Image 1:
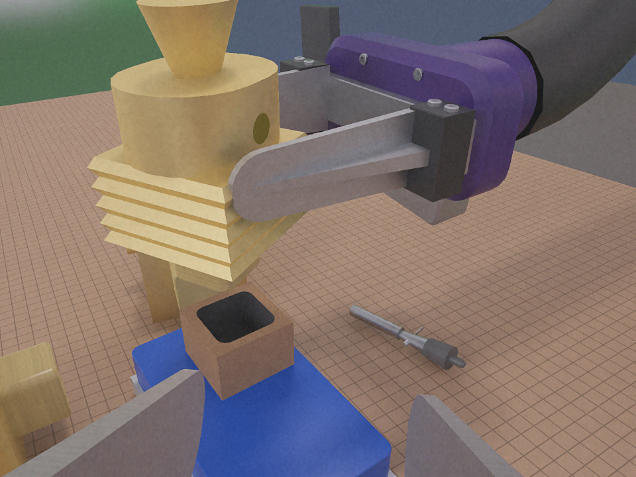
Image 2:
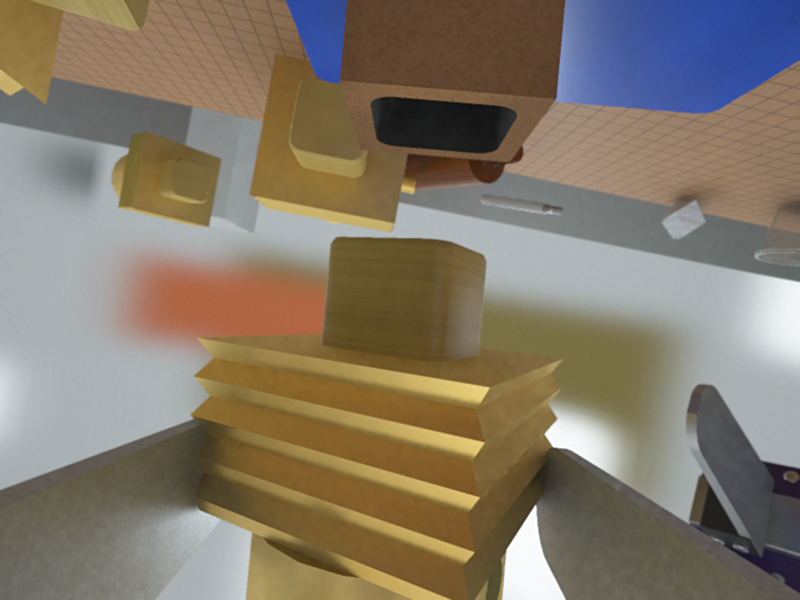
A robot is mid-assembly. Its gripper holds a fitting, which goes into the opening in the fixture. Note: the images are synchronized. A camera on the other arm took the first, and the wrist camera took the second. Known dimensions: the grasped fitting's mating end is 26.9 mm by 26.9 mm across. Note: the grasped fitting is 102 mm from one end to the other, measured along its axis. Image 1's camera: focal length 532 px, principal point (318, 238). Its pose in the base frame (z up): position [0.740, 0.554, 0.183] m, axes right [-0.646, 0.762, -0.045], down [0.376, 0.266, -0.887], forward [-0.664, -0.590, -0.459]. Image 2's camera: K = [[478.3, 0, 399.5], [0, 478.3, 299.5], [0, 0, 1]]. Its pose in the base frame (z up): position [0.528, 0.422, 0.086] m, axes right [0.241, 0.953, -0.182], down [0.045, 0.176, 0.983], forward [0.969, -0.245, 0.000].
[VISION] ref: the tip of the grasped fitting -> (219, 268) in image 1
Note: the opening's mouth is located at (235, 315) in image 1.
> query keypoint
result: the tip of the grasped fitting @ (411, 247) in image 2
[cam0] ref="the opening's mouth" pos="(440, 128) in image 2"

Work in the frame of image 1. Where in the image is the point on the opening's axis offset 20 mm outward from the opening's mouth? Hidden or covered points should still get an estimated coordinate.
(231, 278)
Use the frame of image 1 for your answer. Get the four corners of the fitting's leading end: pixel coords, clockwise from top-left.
(173, 276), (212, 246), (262, 261), (227, 294)
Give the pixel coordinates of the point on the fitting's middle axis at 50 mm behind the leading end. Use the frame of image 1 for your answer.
(206, 154)
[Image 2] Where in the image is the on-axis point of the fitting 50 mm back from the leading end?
(390, 482)
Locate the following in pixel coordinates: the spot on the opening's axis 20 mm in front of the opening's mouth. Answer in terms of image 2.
(431, 226)
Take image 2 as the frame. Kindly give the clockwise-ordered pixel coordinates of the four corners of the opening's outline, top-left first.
(368, 94), (522, 107), (494, 155), (377, 144)
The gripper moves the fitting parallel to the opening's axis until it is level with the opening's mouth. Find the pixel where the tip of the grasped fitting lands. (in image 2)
(422, 133)
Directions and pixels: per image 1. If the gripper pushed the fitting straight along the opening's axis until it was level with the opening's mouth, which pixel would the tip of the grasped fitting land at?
(223, 314)
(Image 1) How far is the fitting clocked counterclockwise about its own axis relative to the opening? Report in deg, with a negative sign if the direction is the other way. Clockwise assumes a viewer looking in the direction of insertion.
27
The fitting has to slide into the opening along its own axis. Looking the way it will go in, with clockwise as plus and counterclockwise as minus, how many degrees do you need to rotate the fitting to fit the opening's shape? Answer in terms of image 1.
+27°
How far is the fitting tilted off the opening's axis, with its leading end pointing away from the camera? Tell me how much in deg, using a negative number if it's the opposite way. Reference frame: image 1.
0
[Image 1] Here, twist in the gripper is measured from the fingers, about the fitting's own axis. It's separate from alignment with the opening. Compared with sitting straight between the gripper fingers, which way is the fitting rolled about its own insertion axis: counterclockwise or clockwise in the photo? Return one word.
counterclockwise
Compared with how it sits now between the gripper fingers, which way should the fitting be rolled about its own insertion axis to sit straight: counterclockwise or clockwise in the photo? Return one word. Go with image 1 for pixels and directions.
clockwise
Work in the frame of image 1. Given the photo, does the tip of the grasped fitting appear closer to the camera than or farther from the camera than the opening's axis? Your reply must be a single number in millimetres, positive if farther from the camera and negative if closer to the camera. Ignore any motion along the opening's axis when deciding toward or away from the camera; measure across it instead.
2
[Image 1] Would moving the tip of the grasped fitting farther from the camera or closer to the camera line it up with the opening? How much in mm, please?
closer, 2 mm
